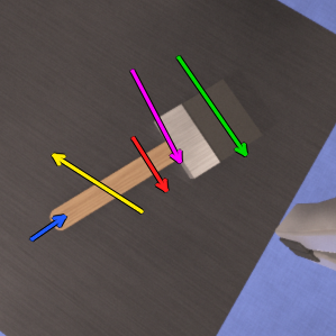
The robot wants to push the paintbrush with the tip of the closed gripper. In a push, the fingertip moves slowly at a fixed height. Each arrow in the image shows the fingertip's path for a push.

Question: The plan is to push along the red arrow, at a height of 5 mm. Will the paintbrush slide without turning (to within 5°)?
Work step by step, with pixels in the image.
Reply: The push goes from (133, 138) to (165, 190).
In the image, it goes mostly down.
The center of mass is at (173, 149).
The push's line passes left of the center of mass.
Pushing down, left of the center of mass, turns it counterclockwise.
Answer: No
